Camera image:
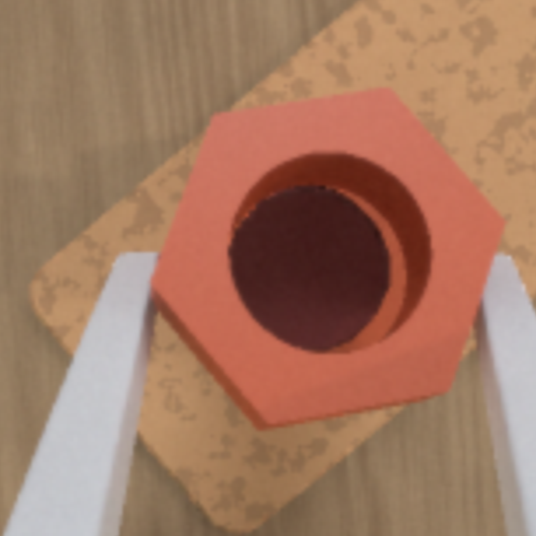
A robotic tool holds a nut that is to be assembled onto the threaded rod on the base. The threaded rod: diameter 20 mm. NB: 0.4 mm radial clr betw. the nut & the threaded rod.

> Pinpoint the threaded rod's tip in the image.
(307, 271)

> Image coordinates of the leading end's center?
(314, 275)

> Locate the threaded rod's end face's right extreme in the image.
(384, 271)

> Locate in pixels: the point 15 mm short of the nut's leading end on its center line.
(328, 255)

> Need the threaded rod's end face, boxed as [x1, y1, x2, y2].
[230, 194, 384, 347]

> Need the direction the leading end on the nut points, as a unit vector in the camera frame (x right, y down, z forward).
[-0.07, 0.22, 0.97]

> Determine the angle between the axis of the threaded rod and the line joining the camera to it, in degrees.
3.1°

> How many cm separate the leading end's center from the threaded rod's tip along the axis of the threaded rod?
Hard to tell from nearly end-on: roughly 0.00 to 1.90 cm. A side view would settle it.

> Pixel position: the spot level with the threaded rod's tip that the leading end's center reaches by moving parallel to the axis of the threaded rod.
(314, 271)

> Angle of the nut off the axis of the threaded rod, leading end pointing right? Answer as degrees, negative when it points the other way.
-5.7

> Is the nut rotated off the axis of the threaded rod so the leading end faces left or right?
Left

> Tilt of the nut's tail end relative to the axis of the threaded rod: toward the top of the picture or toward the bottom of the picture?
Up

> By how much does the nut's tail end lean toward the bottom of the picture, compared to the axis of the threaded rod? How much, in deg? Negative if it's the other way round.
-11.3
